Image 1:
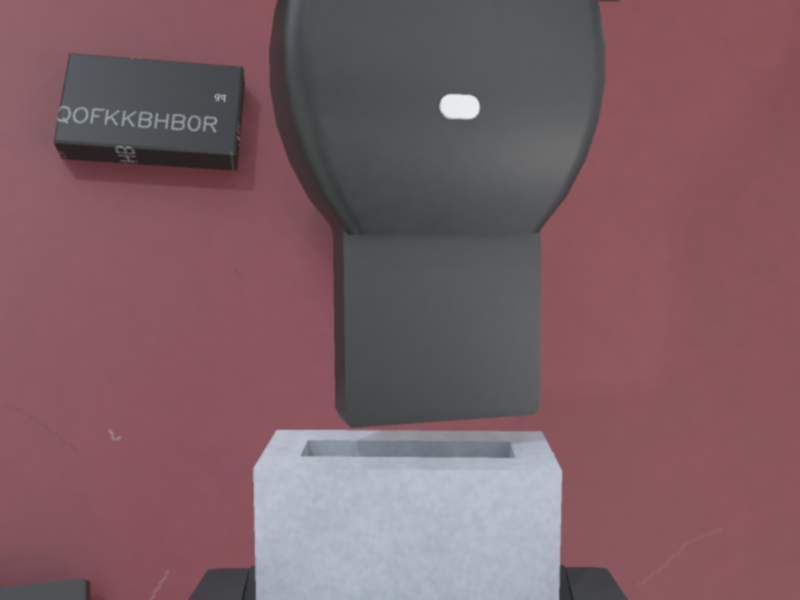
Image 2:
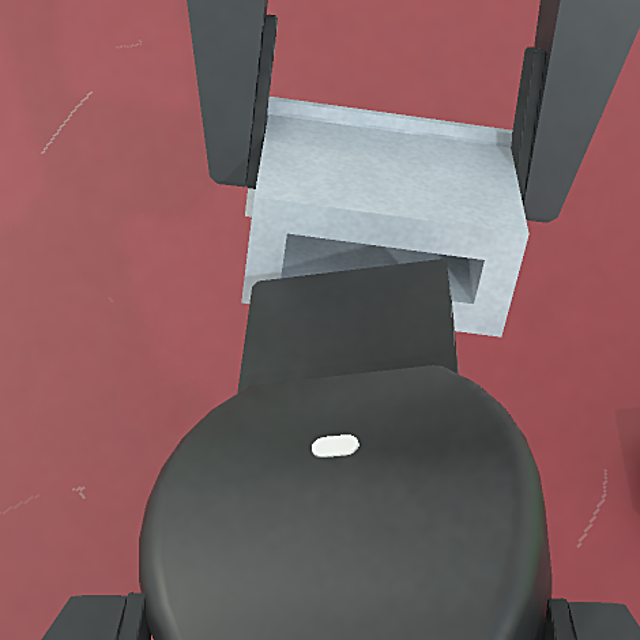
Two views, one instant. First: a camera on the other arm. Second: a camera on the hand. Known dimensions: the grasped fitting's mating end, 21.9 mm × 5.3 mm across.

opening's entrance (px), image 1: (408, 448)
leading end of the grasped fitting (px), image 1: (438, 416)
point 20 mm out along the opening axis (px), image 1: (408, 266)
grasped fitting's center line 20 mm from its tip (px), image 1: (437, 233)
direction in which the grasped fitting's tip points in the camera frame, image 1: [0.01, 1.00, 0.08]
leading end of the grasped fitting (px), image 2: (352, 288)
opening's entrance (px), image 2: (381, 269)
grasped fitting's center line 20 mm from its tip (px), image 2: (349, 408)
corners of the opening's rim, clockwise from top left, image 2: (287, 233), (484, 260), (473, 304), (280, 278)
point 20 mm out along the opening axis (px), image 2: (383, 378)
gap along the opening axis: 3.4 mm
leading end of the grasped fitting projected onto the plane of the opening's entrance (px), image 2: (352, 271)
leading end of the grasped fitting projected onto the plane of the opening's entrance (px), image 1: (438, 446)

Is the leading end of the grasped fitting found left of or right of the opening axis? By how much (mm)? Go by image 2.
left, 3.4 mm

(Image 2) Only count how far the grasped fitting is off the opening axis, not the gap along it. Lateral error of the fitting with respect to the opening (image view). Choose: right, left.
Left

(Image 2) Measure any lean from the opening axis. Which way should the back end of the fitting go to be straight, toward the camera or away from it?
Toward the camera, by 2°.

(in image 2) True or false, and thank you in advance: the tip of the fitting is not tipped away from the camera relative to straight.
True

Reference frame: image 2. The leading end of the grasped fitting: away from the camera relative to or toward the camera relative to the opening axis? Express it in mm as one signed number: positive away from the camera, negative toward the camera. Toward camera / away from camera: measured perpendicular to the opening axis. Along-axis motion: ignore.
+0.3

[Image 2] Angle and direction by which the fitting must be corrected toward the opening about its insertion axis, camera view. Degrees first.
17° clockwise

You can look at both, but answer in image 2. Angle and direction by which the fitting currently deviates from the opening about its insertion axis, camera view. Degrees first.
17° counterclockwise
